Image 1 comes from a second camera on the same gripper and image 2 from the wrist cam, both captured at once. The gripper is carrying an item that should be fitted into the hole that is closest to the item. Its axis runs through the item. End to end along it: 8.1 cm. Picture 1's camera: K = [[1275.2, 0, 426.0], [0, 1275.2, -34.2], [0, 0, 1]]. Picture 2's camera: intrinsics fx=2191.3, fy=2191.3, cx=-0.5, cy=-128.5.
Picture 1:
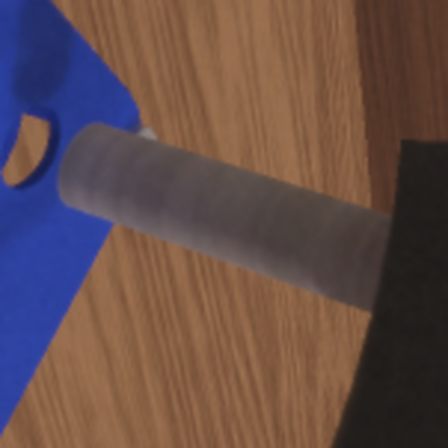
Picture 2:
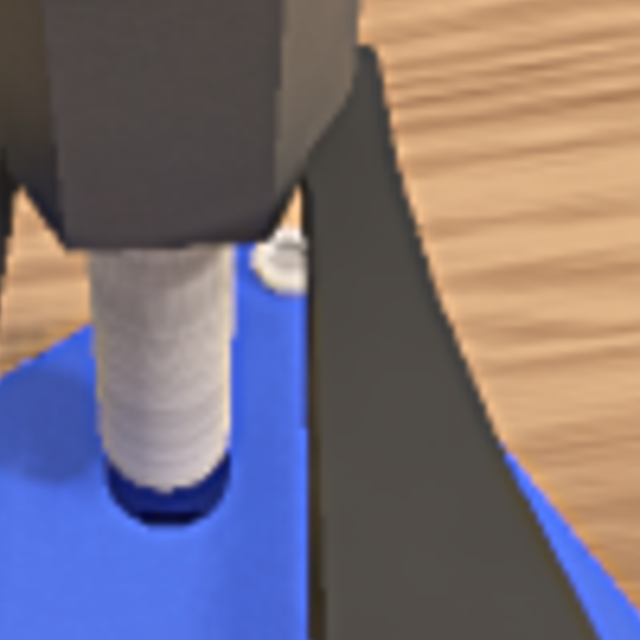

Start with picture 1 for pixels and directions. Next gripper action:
It's lined up and straight, so slide it straight in.
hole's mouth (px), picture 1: (31, 147)
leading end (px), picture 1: (86, 165)
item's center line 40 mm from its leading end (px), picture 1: (374, 261)
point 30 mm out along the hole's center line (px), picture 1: (232, 212)
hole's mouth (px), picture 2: (166, 467)
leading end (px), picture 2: (164, 426)
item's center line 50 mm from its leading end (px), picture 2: (157, 113)
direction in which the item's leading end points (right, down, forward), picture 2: [0.07, 0.61, 0.79]
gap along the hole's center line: 9 mm
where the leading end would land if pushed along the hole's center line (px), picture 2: (166, 468)
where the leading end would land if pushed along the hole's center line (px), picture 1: (30, 146)
